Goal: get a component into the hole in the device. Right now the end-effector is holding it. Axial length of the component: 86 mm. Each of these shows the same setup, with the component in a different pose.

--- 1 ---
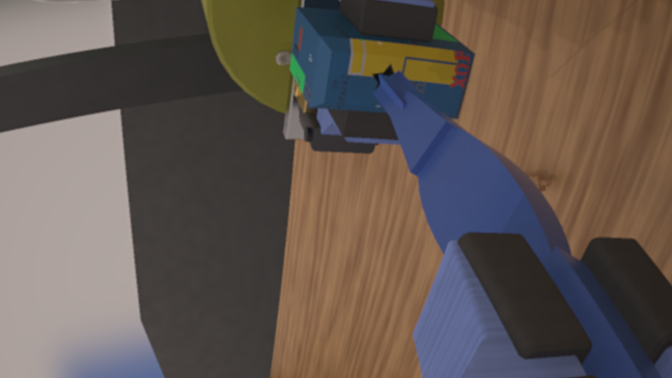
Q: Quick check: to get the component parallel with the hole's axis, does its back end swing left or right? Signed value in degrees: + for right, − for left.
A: 0.0
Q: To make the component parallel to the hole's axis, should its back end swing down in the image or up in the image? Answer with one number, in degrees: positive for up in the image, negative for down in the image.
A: 0.0
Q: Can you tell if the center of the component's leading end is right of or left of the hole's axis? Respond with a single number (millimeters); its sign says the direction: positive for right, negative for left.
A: -3.4
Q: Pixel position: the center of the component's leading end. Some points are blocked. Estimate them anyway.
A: [389, 85]
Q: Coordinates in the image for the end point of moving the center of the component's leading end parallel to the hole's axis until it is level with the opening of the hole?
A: [375, 68]
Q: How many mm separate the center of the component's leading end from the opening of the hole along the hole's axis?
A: 9.7 mm

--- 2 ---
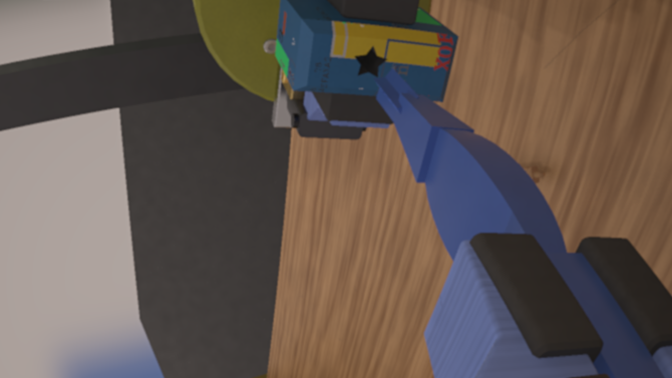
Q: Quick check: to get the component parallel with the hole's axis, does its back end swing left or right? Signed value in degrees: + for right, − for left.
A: -0.1
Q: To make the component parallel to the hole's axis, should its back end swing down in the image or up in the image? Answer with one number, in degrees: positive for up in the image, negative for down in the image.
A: 0.1
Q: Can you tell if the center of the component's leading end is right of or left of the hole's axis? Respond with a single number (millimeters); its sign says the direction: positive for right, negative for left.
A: 0.0
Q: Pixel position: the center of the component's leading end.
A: [388, 85]
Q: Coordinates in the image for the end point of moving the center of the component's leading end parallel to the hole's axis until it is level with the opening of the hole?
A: [370, 62]
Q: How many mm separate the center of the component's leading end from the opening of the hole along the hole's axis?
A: 12.9 mm

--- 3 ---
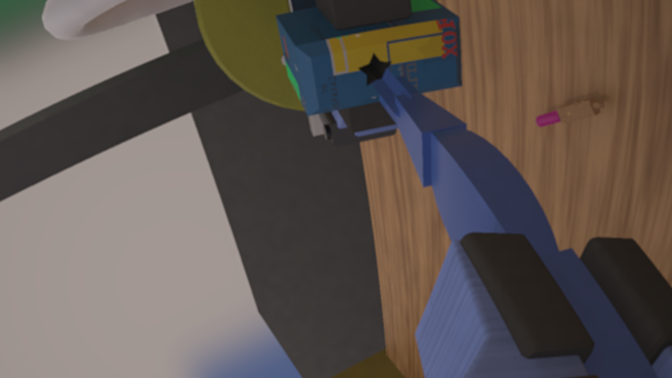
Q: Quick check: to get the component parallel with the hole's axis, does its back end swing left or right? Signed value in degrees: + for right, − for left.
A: -0.3
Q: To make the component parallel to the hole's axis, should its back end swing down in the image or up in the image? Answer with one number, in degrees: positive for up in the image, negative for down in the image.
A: 0.1
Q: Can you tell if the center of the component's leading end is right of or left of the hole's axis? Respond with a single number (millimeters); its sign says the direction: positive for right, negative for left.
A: 0.0
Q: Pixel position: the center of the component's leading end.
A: [388, 84]
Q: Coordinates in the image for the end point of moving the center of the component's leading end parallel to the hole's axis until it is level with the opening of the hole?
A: [375, 69]
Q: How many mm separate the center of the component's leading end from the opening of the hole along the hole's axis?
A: 8.5 mm

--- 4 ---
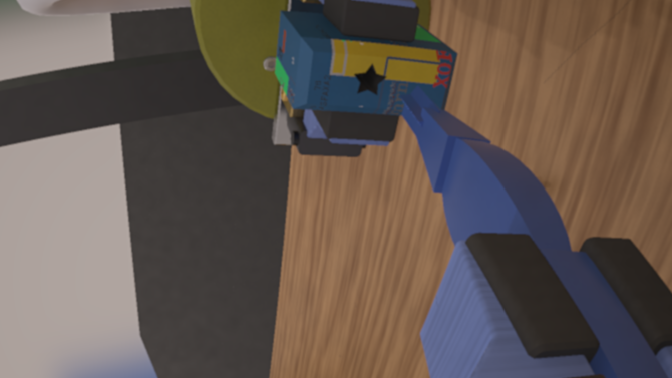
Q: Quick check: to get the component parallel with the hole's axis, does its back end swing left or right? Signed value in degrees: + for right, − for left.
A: 5.0
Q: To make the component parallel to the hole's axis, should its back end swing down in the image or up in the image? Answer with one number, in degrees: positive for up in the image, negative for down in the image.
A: -1.5
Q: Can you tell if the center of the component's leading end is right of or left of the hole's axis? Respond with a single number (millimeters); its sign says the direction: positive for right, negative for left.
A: 6.6
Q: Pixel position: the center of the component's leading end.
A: [414, 102]
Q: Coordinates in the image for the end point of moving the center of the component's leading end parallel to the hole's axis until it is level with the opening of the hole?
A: [396, 82]
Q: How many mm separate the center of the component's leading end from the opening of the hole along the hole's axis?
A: 11.5 mm

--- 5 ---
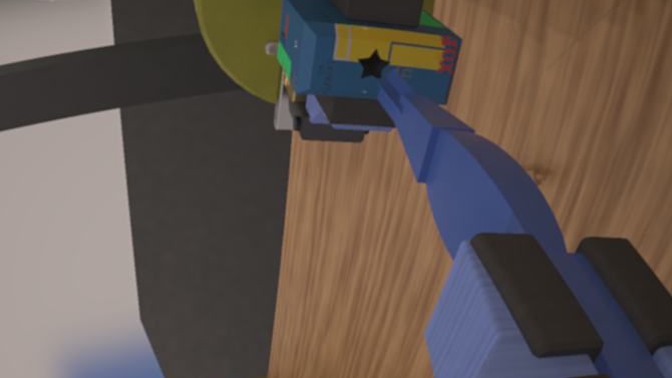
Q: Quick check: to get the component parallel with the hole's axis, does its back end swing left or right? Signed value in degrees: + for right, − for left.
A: 0.0
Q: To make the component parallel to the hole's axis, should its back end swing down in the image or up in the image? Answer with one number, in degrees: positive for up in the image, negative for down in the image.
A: 0.0
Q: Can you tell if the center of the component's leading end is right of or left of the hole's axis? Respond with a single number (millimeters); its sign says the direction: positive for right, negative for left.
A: 0.0
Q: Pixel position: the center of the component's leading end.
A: [389, 85]
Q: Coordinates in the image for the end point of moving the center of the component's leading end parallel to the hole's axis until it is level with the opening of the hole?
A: [373, 65]
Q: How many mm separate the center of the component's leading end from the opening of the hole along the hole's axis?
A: 11.3 mm

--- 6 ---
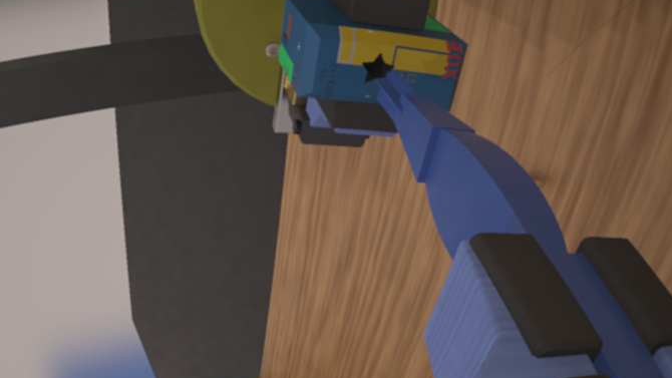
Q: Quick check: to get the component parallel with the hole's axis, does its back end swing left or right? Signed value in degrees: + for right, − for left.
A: 0.0
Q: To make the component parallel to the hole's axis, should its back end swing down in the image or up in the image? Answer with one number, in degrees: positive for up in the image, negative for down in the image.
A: 0.0
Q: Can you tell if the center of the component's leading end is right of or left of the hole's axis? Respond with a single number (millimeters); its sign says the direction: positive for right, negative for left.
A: 0.0
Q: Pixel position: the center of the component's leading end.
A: [389, 85]
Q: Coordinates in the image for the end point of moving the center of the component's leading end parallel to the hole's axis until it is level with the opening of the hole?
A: [377, 70]
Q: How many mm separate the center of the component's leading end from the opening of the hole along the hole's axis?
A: 8.4 mm
